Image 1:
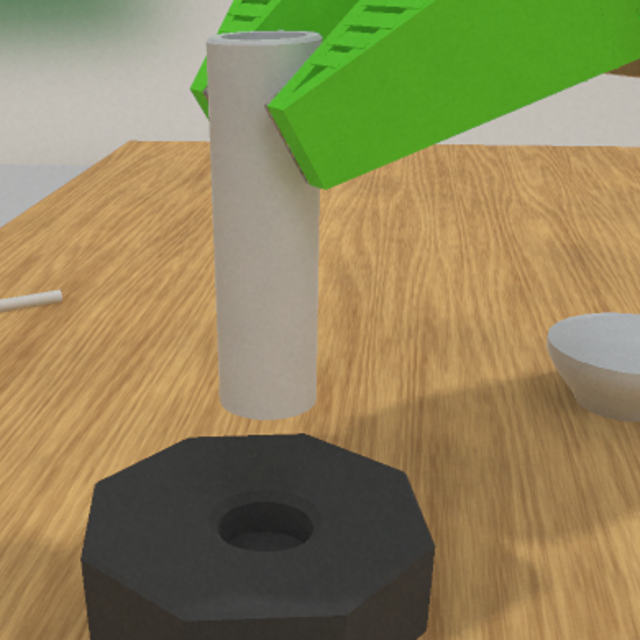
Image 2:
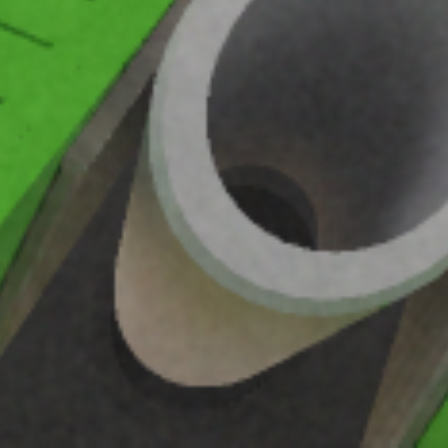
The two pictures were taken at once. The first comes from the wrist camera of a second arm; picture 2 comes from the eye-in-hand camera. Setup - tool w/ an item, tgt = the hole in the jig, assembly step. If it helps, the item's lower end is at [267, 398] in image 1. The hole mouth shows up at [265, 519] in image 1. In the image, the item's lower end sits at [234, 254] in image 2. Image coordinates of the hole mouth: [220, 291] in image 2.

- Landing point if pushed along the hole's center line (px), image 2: [210, 286]
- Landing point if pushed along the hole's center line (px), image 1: [268, 521]
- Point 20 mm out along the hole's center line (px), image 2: [236, 272]
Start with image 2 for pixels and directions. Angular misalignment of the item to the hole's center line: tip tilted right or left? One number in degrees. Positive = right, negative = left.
-0.2
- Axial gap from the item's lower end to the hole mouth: 30.8 mm
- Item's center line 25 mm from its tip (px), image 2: [265, 213]
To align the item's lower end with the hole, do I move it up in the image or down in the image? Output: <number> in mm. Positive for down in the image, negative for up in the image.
+0.4
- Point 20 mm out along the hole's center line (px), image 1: [265, 441]
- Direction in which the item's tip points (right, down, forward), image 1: [0.03, 0.87, 0.49]
